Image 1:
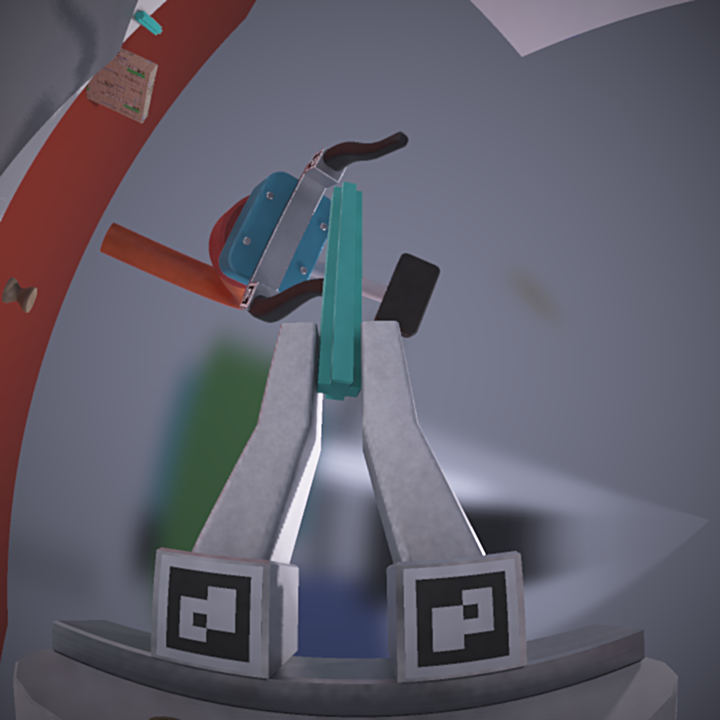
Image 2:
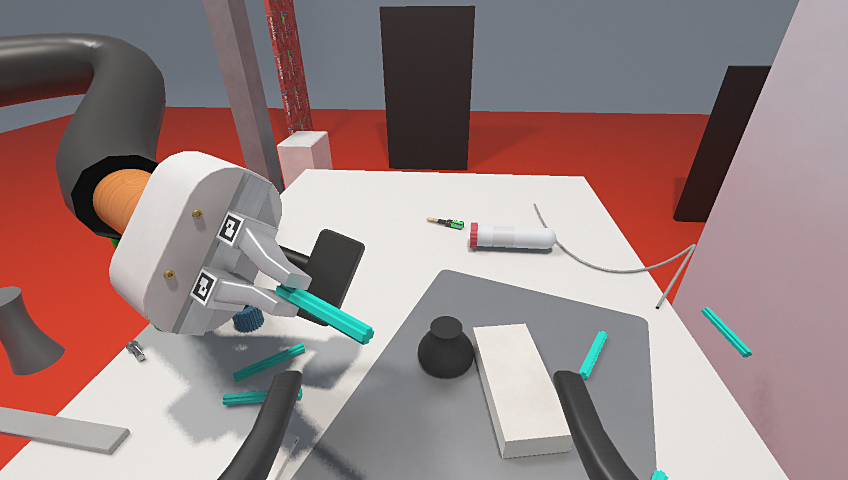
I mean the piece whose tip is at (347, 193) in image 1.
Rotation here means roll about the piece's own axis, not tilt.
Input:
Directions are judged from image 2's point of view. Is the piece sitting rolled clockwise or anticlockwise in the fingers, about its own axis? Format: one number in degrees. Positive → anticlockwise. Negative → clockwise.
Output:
15
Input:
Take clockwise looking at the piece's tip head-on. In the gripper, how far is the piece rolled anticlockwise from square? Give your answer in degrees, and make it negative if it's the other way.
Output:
15
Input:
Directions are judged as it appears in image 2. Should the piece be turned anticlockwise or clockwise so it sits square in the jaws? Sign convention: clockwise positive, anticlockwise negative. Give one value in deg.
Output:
15
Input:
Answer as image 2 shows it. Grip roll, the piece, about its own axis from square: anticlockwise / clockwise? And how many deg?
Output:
anticlockwise, 15°
